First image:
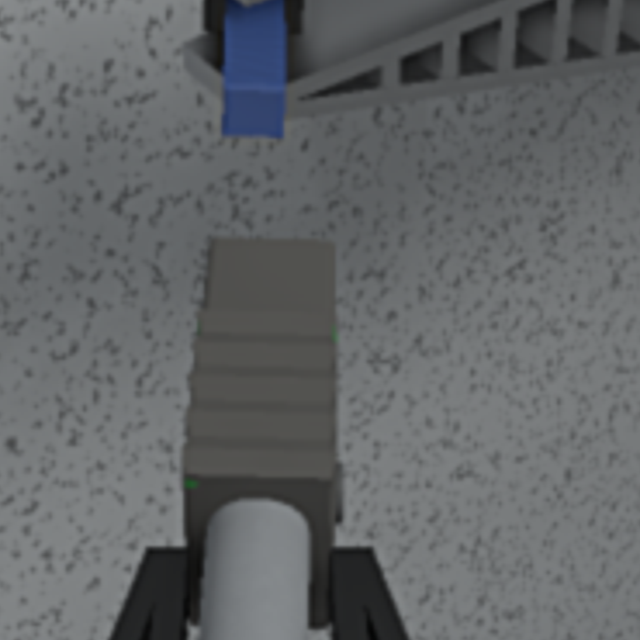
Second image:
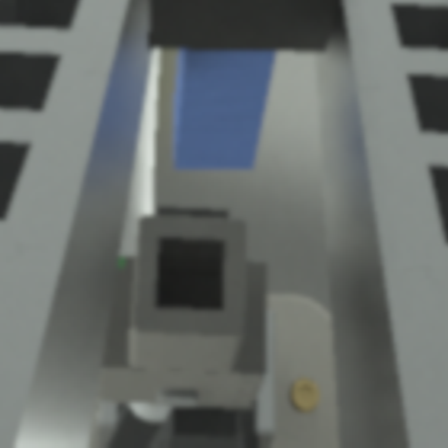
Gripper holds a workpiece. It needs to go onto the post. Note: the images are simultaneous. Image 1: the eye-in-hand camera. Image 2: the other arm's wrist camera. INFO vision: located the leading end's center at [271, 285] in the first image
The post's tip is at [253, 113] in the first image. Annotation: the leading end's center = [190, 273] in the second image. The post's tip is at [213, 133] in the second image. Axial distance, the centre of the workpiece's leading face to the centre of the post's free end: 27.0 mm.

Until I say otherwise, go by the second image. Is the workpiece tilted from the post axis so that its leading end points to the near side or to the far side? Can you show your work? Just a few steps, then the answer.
Leading end at [190, 273]
30 mm back along its center line: [178, 357]
If it were straight, that would be at [177, 368]
The difference has a component of 11.4 px to the far side
At about 9.76 px/mm, that's 11.4 / 9.76 = 1.2 mm
Its tail end leans asin(1.2 / 30) = 2° that way, so its leading end points to the near side
=> near side

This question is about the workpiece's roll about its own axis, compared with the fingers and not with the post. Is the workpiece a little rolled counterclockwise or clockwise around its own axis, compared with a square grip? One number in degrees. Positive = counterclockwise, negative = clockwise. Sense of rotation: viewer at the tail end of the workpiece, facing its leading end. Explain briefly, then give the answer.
Across its leading end, its midline runs from [134, 270] to [246, 275]
Square in the fingers, that would run from [134, 270] to [246, 275]
So it's rolled about 0°
=> 0

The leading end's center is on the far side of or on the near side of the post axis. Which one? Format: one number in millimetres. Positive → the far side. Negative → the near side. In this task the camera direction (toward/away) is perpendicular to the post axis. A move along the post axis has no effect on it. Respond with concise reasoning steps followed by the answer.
The second image: leading end at [190, 273], post at [213, 133]
The first image: leading end at [271, 285], post at [253, 113]
Let g be the gap along the axis, d the offset away from the second image's camera, and s the offset to the right in the second image
s ≈ -0.3 mm
In the second image it looks 12.6 mm out along the axis: 0.41 g - 0.91 d = 12.6
In the first image it looks 14.6 mm out along the axis: 0.56 g + 0.09 d + 0.83 s = 14.6
Solving: g = 26.8 mm, d = -1.8 mm
=> -1.8

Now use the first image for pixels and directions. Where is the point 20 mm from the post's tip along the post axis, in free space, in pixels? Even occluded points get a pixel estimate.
[252, 238]

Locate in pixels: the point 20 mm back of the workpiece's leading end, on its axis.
[263, 458]

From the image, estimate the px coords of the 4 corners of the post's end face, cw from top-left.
[223, 86], [286, 88], [283, 140], [221, 138]

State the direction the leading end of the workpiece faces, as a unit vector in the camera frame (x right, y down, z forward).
[0.04, -0.54, 0.84]

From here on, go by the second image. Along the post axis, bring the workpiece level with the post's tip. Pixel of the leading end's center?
[206, 153]

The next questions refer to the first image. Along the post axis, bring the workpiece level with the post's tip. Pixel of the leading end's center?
[270, 109]
